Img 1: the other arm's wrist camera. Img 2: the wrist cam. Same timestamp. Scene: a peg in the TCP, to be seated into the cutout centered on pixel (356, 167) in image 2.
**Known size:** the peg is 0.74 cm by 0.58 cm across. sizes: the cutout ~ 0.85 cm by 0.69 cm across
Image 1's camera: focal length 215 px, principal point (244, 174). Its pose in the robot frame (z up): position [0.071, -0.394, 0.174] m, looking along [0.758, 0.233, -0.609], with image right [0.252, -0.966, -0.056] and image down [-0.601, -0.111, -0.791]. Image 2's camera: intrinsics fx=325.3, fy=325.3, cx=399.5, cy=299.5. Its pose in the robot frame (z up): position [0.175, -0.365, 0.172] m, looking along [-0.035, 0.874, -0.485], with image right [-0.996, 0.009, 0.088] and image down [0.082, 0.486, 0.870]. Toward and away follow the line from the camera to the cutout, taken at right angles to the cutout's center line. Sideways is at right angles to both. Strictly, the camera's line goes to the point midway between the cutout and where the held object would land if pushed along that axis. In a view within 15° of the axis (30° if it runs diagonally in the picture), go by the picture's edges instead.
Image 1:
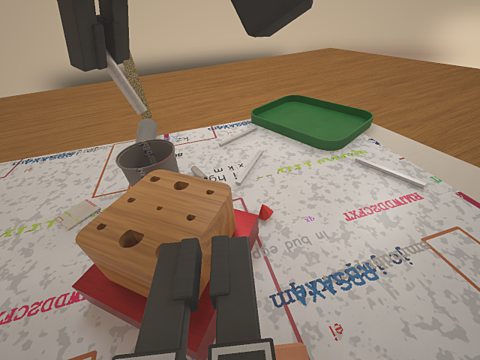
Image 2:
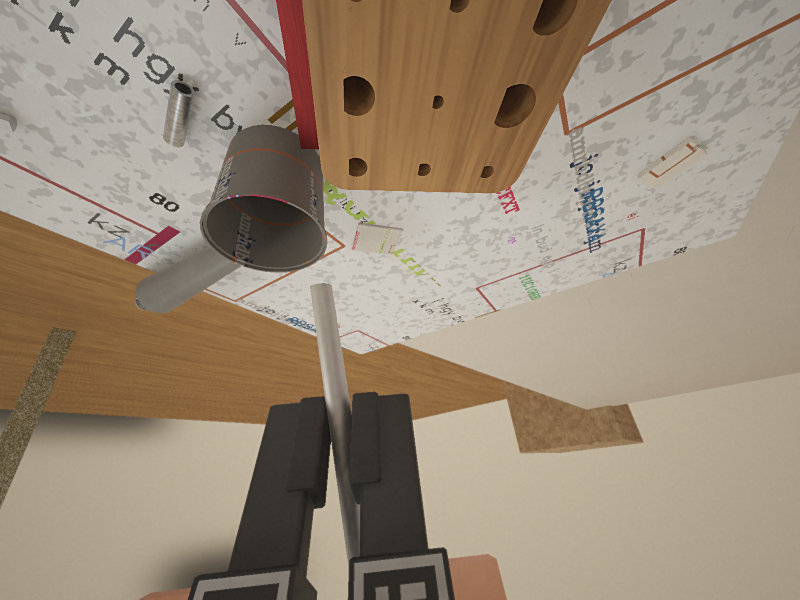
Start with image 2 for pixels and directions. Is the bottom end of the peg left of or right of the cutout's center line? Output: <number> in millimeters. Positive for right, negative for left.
-12
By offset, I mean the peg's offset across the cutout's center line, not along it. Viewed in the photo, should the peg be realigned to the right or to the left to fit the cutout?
Right
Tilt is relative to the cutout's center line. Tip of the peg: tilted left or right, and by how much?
Left by 9°
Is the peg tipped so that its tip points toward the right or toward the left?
Its tip points toward the left.
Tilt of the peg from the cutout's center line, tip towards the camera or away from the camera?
towards
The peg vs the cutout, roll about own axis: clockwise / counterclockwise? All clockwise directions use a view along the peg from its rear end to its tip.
counterclockwise
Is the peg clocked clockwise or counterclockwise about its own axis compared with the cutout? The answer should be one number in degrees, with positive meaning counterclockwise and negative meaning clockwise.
6
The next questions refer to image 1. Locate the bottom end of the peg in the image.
(142, 111)
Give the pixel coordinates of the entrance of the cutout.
(155, 178)
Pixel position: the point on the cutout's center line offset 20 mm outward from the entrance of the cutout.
(146, 158)
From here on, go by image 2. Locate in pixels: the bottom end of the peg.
(319, 287)
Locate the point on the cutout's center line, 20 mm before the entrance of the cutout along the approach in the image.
(357, 206)
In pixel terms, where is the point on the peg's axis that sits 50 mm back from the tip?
(345, 469)
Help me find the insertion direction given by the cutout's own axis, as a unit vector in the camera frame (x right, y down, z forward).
[-0.09, -0.87, 0.49]
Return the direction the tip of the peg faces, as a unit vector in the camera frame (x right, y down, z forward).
[-0.19, -0.95, 0.23]
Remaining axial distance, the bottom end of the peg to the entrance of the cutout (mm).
52 mm
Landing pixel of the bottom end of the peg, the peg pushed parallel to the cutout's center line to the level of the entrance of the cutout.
(323, 169)
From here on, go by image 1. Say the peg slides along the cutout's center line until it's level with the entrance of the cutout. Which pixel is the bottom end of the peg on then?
(163, 170)
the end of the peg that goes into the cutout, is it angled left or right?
right
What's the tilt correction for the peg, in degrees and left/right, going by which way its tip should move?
15° left
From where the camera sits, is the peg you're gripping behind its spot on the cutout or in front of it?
Behind
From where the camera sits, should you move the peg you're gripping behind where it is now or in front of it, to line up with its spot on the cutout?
In front
